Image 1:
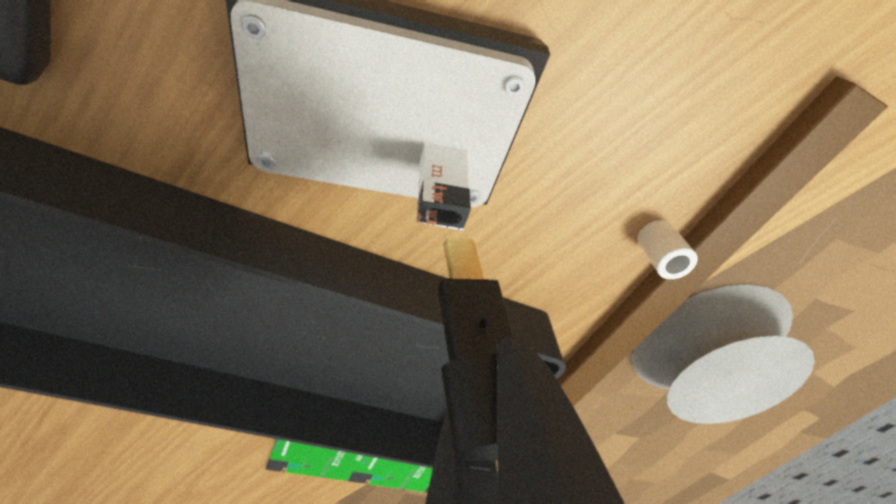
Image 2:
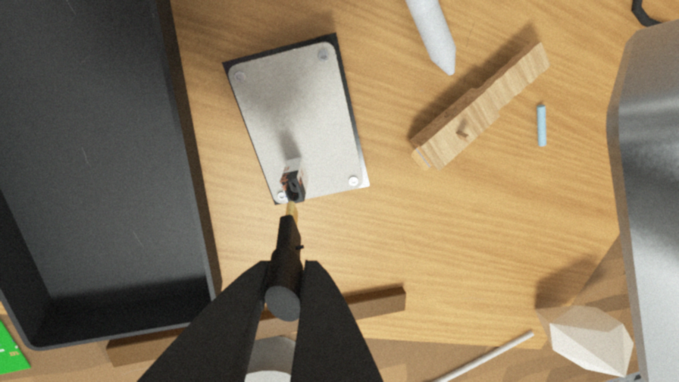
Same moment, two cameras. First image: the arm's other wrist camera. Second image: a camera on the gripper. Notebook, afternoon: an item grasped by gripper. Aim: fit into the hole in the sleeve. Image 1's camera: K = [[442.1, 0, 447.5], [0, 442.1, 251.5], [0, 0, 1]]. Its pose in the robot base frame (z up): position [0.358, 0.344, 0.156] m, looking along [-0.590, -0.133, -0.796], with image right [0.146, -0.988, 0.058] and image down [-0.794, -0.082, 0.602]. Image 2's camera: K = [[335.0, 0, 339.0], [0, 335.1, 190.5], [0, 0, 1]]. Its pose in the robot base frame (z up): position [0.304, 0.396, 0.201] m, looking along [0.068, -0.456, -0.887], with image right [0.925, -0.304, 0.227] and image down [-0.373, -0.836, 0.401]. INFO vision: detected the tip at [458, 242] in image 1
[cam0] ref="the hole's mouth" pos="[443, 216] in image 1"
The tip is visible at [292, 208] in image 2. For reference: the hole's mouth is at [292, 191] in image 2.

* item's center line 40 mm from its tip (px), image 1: [490, 387]
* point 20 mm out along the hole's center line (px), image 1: [443, 275]
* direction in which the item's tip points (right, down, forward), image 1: [-0.15, -0.76, 0.63]
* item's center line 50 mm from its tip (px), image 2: [284, 298]
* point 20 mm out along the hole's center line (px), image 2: [286, 213]
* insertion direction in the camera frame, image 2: [0.00, -0.46, 0.89]
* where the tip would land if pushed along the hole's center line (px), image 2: [294, 199]
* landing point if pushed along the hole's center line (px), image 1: [458, 219]
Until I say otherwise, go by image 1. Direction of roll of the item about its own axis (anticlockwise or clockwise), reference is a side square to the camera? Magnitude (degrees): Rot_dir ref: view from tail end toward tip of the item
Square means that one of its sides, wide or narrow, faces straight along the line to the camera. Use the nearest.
clockwise, 23.0°
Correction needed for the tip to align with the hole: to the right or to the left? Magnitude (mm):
left, 4 mm
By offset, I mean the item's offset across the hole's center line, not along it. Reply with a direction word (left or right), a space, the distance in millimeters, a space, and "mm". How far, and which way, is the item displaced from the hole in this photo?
right 4 mm
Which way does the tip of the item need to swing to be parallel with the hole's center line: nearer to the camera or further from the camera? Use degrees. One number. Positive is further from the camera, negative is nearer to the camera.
0.4
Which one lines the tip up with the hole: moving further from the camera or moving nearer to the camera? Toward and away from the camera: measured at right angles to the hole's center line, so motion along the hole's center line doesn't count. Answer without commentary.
nearer
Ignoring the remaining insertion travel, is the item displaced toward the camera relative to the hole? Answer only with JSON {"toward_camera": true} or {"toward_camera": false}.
{"toward_camera": false}
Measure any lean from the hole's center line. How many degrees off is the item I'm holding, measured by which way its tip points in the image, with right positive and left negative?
-8.3°
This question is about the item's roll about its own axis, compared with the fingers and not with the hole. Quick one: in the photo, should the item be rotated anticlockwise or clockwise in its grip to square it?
It should be rotated clockwise in its grip.
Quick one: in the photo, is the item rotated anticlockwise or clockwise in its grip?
It's rotated anticlockwise in its grip.
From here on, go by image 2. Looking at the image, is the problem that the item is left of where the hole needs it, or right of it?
It's right of it.
